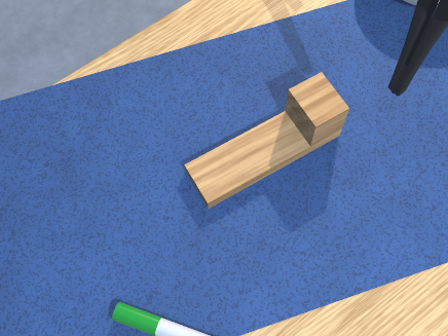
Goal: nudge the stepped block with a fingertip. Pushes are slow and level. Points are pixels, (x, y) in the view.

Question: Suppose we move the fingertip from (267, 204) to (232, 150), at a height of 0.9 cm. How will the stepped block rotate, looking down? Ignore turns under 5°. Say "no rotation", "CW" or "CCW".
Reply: CW
